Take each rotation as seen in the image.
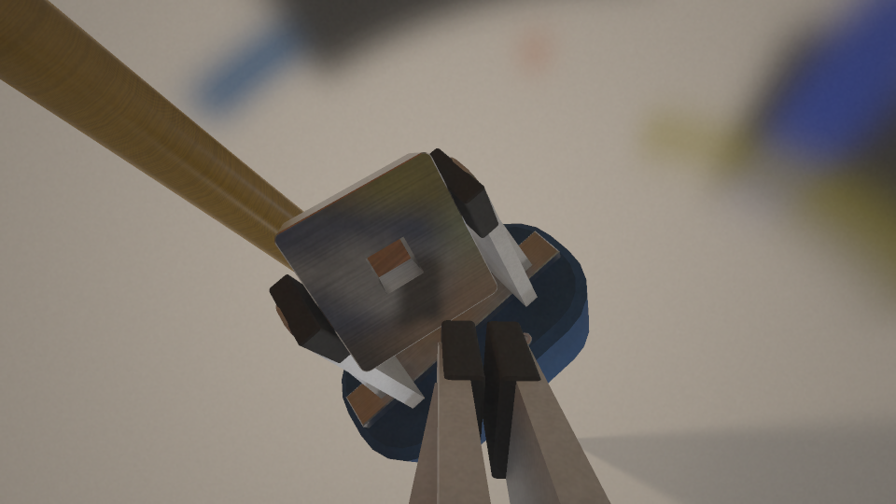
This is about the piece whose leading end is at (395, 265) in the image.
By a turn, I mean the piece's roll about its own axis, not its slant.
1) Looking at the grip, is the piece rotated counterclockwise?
No
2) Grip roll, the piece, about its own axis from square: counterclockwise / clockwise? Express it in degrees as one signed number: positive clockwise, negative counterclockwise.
10
